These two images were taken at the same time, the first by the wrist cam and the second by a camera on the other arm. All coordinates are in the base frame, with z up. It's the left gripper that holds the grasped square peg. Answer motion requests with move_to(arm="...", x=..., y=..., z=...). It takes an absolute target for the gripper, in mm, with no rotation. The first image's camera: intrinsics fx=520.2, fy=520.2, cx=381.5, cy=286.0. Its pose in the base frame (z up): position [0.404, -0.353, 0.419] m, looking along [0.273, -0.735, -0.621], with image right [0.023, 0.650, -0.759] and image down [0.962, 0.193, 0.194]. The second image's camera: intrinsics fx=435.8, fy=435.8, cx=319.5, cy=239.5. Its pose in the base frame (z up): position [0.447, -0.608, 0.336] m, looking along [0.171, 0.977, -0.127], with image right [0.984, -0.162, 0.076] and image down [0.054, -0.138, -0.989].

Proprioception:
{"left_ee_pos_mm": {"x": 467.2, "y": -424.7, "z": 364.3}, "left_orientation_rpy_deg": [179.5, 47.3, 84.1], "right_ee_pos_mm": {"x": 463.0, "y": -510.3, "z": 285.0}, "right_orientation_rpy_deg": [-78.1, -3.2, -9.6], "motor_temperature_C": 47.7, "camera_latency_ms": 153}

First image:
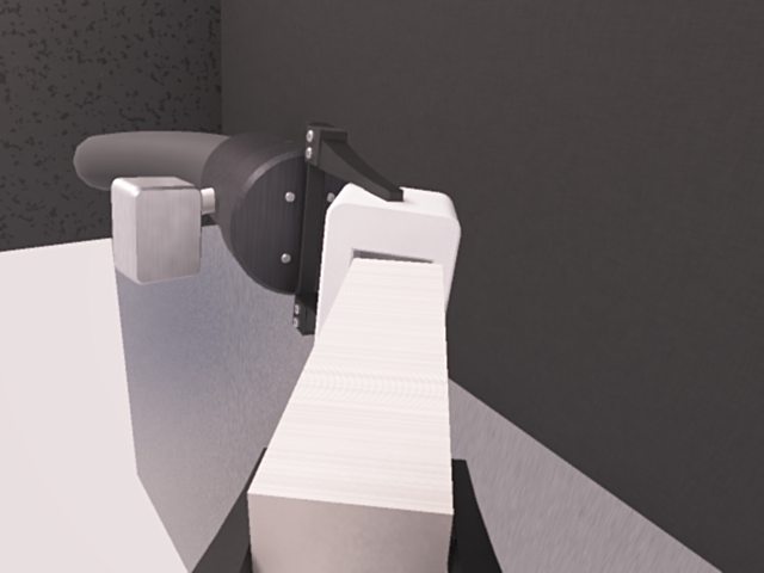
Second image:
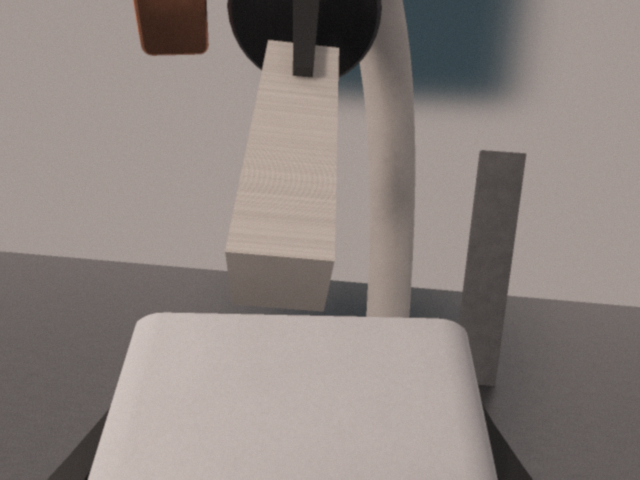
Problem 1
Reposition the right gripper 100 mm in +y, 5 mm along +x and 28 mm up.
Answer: move_to(arm="right", x=468.0, y=-410.3, z=313.0)
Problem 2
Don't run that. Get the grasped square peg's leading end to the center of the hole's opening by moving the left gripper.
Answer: move_to(arm="left", x=472.0, y=-446.8, z=348.7)
